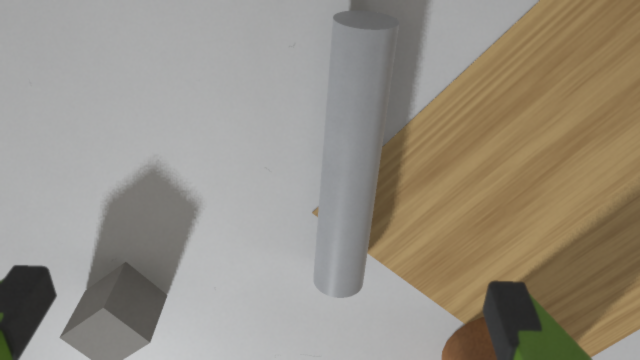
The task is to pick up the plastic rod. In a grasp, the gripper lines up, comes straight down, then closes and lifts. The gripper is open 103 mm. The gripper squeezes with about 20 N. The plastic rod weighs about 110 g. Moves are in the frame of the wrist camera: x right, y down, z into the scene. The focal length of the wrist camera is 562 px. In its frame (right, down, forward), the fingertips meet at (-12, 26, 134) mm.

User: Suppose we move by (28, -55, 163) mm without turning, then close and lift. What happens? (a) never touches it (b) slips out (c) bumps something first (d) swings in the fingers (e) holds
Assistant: e
